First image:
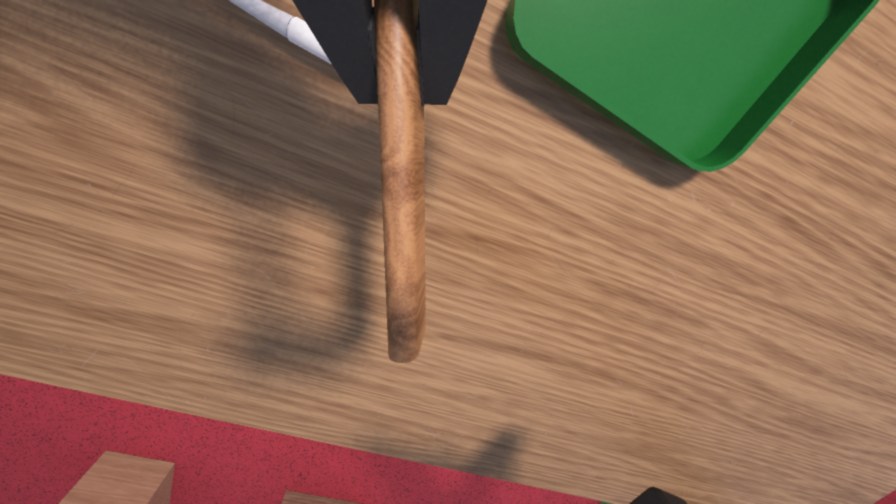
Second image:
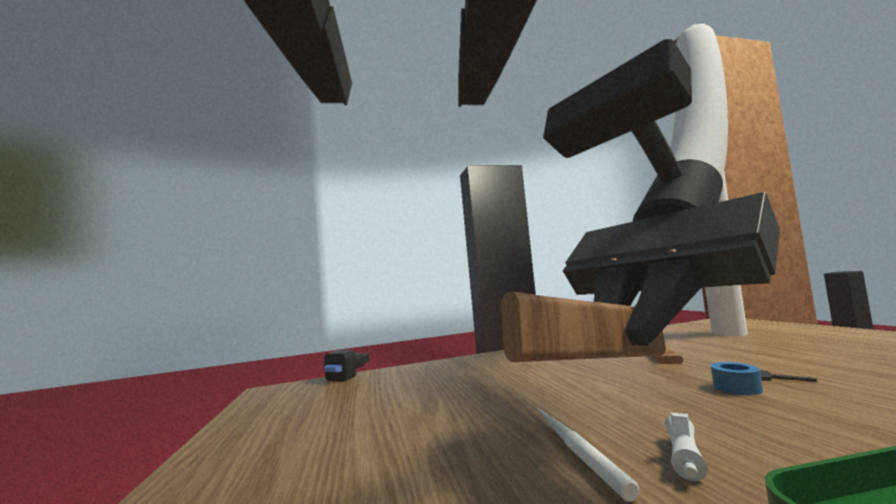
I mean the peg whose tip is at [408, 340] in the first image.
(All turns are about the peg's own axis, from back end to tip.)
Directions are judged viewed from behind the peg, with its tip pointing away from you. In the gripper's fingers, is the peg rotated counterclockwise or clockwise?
Clockwise
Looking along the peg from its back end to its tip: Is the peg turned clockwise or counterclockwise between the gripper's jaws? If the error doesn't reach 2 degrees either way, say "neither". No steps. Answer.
Clockwise
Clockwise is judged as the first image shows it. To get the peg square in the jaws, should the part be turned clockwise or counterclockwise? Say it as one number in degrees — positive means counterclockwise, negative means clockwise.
4
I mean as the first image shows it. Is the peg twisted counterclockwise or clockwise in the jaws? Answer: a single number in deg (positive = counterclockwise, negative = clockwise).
-4
